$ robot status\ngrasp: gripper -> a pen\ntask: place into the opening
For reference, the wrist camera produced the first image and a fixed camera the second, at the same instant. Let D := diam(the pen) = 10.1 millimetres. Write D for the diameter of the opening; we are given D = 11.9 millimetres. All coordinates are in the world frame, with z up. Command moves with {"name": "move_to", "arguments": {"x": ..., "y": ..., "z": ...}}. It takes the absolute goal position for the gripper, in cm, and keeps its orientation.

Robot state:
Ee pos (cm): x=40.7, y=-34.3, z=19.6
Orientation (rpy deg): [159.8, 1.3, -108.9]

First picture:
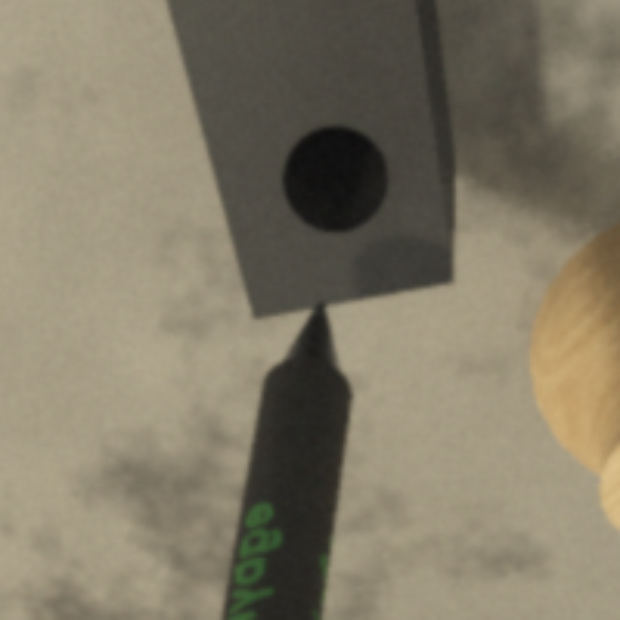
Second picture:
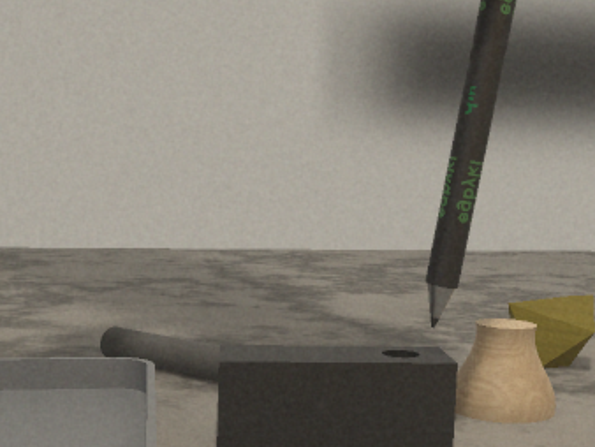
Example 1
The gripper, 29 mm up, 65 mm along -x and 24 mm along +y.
{"name": "move_to", "arguments": {"x": 34.2, "y": -31.9, "z": 22.5}}
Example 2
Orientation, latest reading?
[159.8, 1.3, -108.9]
